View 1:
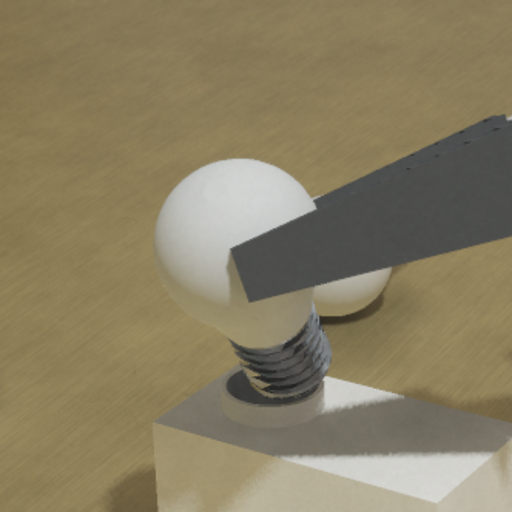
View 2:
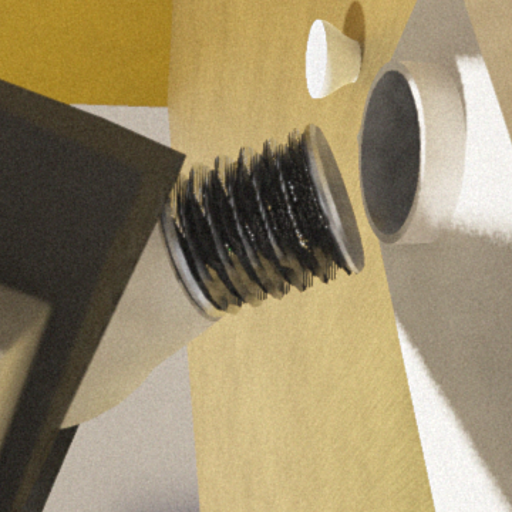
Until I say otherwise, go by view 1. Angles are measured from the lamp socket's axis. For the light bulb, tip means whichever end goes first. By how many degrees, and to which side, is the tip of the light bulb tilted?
13° to the right
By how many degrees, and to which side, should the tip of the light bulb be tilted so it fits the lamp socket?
13° to the left
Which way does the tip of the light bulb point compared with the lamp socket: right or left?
Right
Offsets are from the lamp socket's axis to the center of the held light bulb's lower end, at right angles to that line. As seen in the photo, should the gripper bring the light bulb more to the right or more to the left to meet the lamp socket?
It should bring it more to the left.
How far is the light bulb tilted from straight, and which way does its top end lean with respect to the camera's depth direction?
27 degrees, top end toward the camera
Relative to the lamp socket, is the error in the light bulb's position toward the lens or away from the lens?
Toward the lens
